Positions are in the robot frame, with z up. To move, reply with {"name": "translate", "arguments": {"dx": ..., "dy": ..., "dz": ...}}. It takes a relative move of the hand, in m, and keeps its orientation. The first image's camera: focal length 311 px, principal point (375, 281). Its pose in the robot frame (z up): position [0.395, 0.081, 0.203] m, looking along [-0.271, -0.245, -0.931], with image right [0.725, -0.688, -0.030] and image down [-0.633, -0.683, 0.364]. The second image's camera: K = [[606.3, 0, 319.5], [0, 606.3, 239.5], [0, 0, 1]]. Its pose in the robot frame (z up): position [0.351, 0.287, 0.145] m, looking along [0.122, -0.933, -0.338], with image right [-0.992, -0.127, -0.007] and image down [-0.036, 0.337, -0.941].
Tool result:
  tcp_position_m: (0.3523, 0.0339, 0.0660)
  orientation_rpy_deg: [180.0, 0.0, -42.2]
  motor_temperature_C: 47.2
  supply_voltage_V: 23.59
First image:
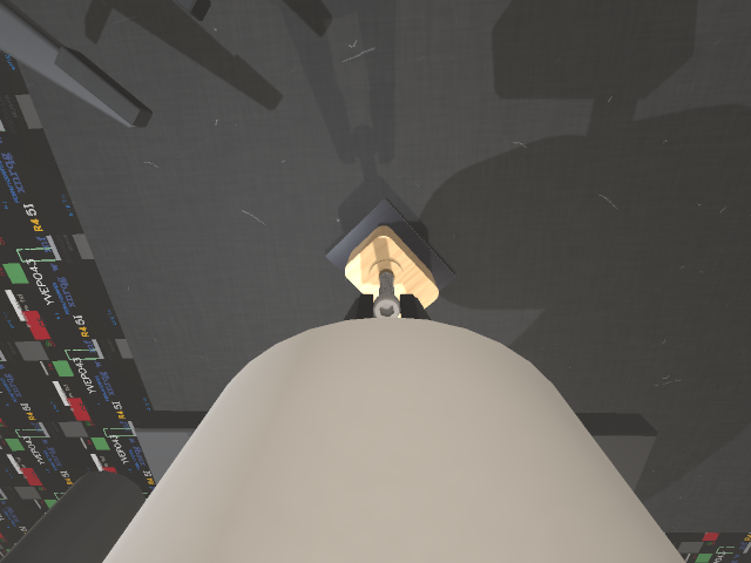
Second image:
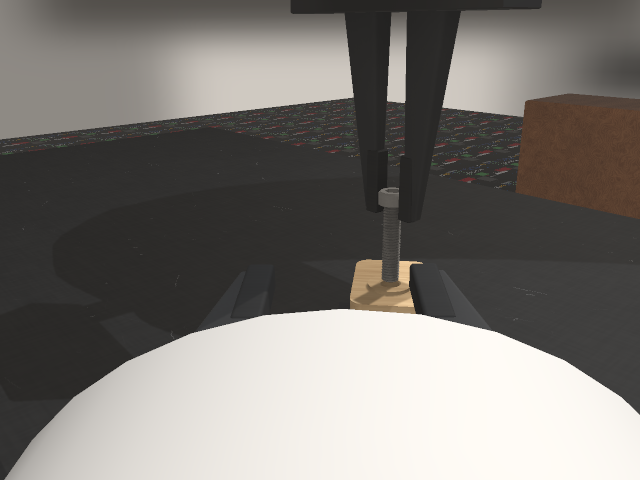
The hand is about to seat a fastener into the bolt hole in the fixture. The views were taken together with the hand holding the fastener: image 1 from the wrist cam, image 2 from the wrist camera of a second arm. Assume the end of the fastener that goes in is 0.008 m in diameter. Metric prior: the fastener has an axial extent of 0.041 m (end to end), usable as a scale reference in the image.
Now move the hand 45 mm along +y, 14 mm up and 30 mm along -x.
{"name": "translate", "arguments": {"dx": -0.0300, "dy": 0.0450, "dz": 0.0140}}
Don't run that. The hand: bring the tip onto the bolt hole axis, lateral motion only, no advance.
{"name": "translate", "arguments": {"dx": 0.0001, "dy": 0.0003, "dz": 0.0000}}
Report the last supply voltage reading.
23.59 V
